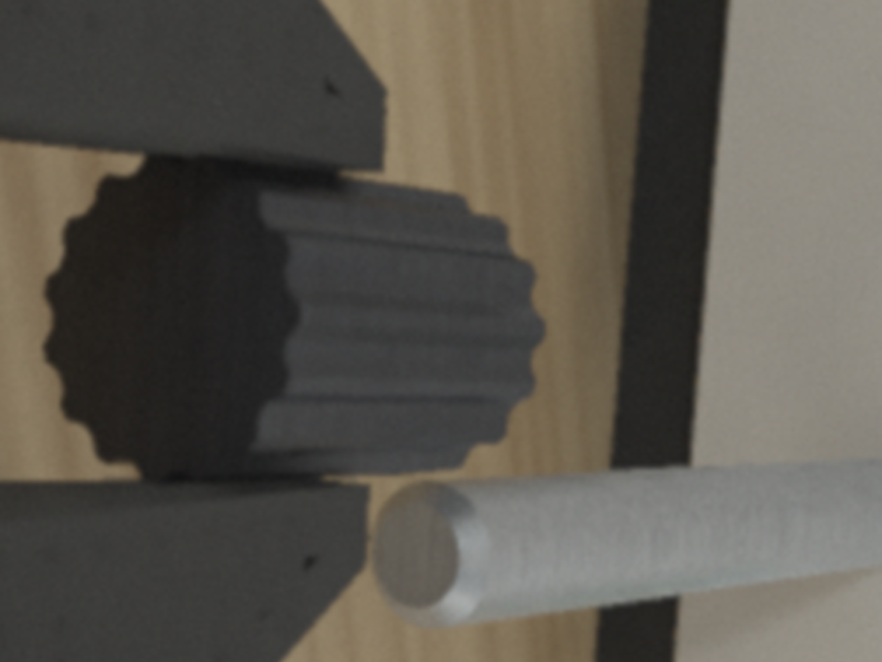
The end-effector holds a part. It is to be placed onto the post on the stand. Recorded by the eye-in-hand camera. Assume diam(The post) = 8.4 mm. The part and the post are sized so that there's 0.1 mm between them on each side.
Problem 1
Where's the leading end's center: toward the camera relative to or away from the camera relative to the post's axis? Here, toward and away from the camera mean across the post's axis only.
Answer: toward
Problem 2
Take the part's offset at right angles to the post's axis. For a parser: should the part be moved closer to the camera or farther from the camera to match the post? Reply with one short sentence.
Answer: It should be moved farther from the camera.
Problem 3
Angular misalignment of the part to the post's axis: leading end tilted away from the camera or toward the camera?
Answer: away
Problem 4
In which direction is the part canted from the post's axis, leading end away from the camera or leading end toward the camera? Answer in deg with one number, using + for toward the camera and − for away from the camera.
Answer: -2
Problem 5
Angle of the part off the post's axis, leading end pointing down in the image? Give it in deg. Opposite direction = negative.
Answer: 0
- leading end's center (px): [420, 331]
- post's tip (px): [416, 555]
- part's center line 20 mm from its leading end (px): [195, 318]
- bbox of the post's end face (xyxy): [373, 502, 460, 608]
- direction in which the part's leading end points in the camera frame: [0.60, 0.02, 0.80]
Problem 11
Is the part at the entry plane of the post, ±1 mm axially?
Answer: yes
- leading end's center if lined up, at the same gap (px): [409, 556]
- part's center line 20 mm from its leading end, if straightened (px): [184, 321]
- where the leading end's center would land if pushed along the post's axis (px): [427, 332]
